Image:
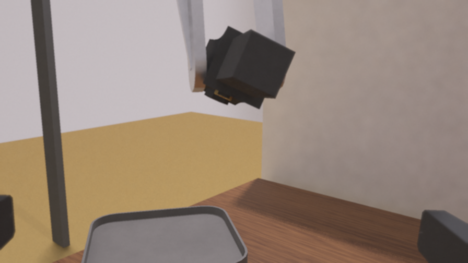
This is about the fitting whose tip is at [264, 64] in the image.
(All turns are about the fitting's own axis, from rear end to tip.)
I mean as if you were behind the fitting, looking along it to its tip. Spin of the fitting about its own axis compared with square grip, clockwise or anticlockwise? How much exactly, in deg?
25° anticlockwise
